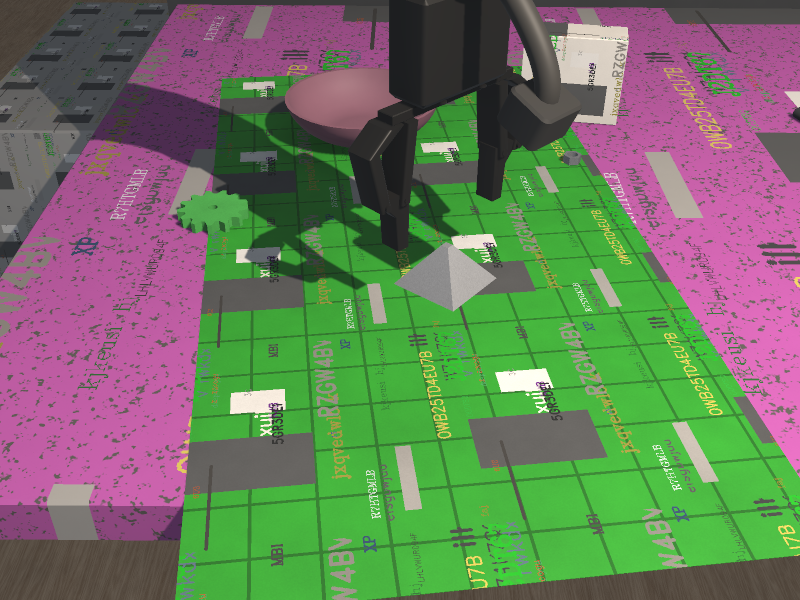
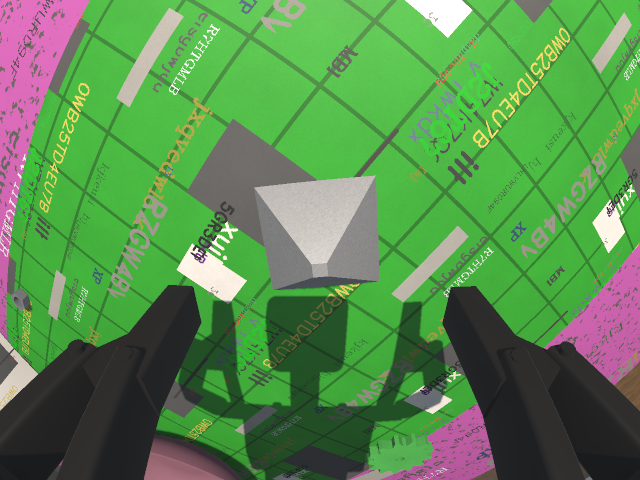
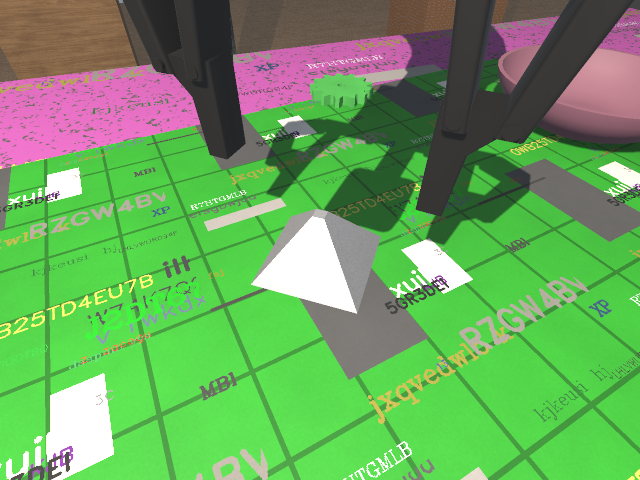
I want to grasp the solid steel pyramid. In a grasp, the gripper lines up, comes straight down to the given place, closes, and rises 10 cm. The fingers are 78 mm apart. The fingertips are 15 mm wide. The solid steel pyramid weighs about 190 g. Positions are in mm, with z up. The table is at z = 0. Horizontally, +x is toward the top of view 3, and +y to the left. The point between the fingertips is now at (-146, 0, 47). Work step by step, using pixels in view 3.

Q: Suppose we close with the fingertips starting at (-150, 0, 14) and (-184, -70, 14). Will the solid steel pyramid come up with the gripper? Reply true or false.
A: Open fingertips: (320, 239) and (504, 301)
Their height above the table: 14 mm
Way in: a finger hits the solid steel pyramid at (316, 209).
Answer: false
